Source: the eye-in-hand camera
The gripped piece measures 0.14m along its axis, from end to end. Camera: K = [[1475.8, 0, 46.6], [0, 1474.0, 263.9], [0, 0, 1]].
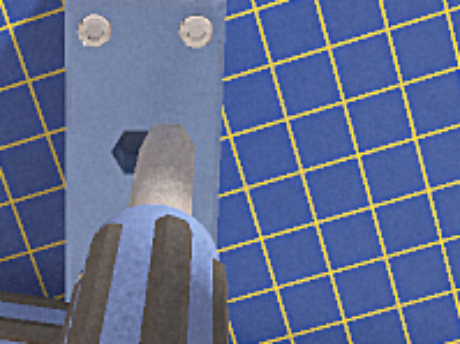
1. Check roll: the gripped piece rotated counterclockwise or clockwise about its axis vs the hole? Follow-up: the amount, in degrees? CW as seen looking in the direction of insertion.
3 degrees counterclockwise

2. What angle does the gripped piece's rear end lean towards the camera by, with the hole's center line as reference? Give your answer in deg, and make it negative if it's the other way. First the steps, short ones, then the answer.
If it were straight, the gripped piece would be seen about 18° from end-on
It's seen about 14° from end-on
Its rear end leans 18 - 14 = 4° towards the camera, so its tip points away from the camera
Answer: +4

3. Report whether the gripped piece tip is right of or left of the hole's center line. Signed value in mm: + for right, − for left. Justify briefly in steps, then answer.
Tip at [167, 145], hole at [137, 152]
Gap along the axis ≈ 14.1 mm
Pushed straight in, it lands at [165, 122]
Its miss has a component of 29.9 px right
Scale that way ≈ 5.28 px/mm
Offset = 29.9 / 5.28 = 5.7 mm
Answer: +5.7

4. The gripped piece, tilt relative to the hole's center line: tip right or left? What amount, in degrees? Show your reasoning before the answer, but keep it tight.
Tip at [167, 145]
50 mm back along its center line: [157, 228]
If it were straight, that would be at [177, 250]
The difference has a component of 18.7 px left
At about 6.74 px/mm, that's 18.7 / 6.74 = 2.8 mm
Its rear end leans asin(2.8 / 50) = 3° that way, so its tip points right
Answer: 3 degrees right

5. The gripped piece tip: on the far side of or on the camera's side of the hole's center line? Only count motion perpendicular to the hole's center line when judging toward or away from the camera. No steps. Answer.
camera's side
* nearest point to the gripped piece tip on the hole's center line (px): [138, 176]
